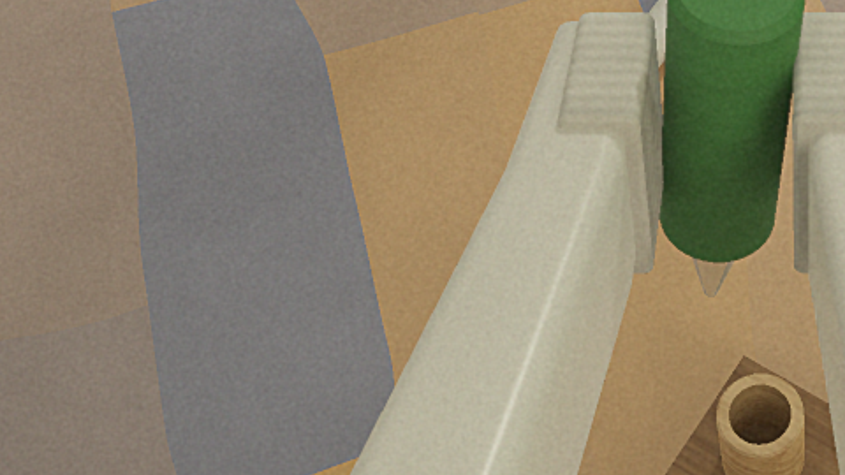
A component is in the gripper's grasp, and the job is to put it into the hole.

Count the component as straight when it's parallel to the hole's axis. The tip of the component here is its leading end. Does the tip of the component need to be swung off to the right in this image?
Yes.
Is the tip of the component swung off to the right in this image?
No.
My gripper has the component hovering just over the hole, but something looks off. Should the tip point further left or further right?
Further right.
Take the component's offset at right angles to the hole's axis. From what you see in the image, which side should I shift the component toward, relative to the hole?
The right
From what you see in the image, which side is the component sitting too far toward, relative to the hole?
The left
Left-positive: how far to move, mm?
-5.1 mm
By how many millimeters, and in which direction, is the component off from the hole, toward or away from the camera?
2.5 mm away from the camera
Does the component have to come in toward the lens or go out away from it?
in
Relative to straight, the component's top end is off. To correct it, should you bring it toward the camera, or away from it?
toward
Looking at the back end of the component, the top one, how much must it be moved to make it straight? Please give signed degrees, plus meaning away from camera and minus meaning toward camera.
-6°
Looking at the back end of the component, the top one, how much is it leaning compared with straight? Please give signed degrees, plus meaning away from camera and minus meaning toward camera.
+6°
